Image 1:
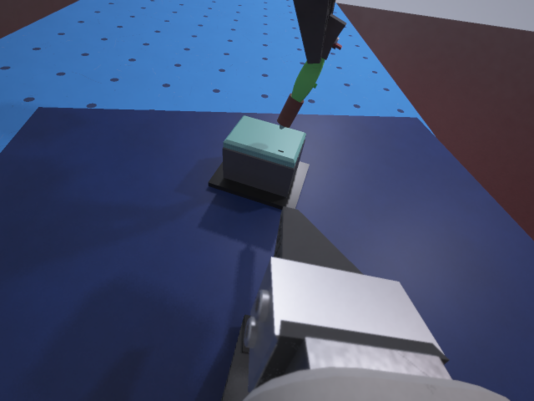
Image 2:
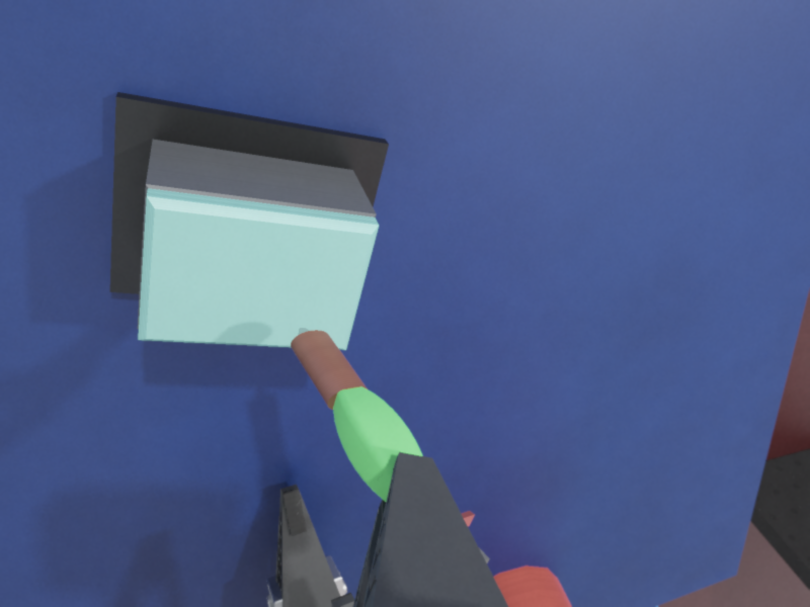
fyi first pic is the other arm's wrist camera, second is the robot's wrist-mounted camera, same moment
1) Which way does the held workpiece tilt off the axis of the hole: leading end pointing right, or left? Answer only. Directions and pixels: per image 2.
Left
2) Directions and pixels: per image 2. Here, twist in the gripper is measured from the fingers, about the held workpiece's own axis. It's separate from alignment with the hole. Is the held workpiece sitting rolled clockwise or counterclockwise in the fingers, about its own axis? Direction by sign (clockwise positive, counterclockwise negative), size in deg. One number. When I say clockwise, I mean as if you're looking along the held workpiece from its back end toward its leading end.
0
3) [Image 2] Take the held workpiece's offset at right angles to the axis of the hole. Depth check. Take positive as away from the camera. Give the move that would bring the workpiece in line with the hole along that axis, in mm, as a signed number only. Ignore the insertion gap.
+10.2
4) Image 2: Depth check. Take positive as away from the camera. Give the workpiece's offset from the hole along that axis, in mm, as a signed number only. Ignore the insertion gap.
-10.2
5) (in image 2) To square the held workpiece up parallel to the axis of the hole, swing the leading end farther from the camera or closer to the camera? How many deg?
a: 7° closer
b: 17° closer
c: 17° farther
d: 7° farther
d
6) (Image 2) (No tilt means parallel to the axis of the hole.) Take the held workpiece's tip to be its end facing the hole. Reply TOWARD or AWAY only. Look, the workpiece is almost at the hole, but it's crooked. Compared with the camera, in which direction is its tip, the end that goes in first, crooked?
TOWARD
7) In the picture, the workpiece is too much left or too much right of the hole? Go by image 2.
Too much left
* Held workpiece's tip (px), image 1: [280, 128]
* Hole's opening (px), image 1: [280, 151]
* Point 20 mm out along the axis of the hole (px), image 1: [285, 126]
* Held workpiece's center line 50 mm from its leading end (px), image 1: [317, 58]
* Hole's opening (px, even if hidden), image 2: [307, 333]
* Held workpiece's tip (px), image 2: [302, 328]
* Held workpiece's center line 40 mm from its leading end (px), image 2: [382, 448]
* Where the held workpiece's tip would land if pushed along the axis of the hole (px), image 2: [296, 302]
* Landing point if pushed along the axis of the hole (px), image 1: [278, 142]
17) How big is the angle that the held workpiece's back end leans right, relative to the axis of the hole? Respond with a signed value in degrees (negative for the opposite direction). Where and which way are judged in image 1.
15
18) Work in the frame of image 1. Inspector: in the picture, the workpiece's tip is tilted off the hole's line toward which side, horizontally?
Left
